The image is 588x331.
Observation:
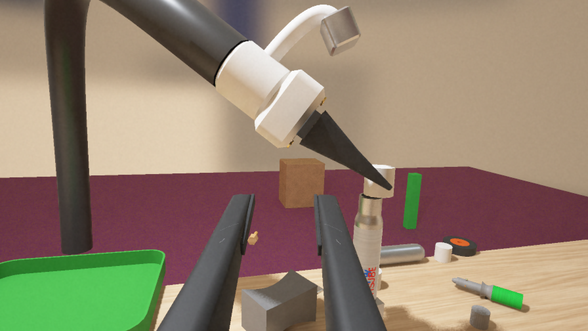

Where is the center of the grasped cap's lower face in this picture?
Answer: (378, 194)
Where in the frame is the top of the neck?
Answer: (370, 195)
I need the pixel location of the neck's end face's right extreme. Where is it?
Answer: (382, 196)
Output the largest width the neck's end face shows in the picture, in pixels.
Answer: 24
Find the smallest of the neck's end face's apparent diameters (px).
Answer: 6
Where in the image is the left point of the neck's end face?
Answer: (359, 194)
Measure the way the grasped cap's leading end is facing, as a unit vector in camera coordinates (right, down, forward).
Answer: [-0.03, 0.99, 0.13]
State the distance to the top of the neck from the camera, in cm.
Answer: 26.7 cm
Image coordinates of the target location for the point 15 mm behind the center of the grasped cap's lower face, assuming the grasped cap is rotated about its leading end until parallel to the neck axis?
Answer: (379, 176)
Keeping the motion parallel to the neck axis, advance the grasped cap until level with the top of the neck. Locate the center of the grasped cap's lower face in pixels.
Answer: (378, 196)
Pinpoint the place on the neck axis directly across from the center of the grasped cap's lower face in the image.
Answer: (371, 193)
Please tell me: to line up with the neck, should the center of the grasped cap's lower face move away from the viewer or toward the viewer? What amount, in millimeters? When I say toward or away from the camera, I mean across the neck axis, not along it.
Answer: Can't tell exactly from this view: somewhere between 8 mm toward and 5 mm away. I'd look again from closer, or from another side.
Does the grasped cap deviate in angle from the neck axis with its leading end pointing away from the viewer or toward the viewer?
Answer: toward
